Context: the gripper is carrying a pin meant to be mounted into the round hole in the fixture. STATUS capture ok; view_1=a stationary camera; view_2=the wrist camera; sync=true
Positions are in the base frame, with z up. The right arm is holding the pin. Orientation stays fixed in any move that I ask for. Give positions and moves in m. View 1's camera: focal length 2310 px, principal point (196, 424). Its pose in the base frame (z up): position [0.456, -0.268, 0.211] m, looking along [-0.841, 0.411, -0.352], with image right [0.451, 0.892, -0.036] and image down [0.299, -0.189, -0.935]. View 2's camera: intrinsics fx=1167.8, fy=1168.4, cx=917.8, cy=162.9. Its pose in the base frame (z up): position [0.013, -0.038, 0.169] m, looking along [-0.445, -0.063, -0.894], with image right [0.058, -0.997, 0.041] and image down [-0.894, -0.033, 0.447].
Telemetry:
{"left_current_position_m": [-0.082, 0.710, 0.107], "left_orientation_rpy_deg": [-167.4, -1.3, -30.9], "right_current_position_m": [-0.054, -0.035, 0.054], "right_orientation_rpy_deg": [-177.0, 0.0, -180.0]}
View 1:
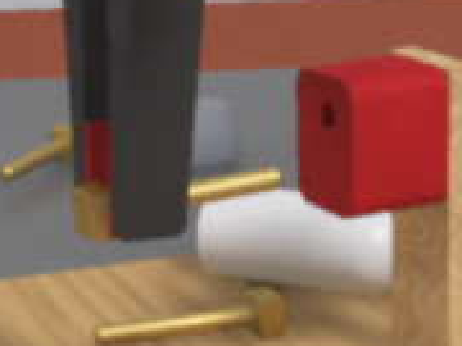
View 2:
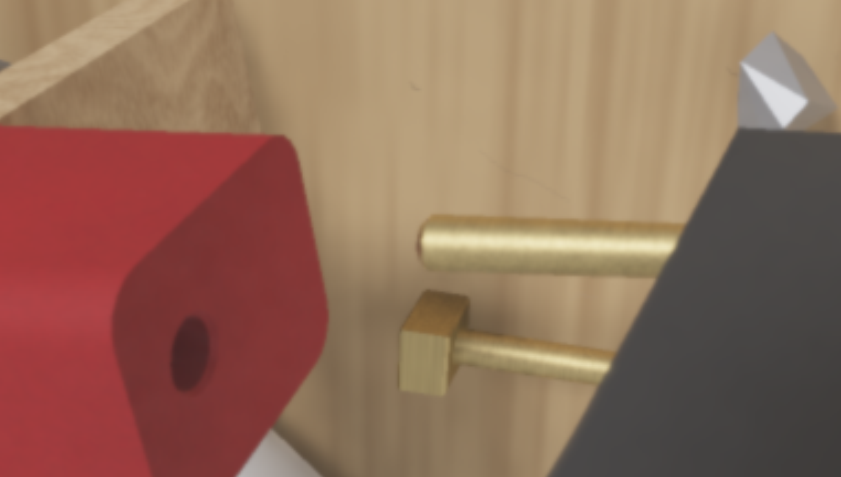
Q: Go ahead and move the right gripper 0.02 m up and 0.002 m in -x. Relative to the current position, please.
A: [-0.002, 0.000, 0.020]
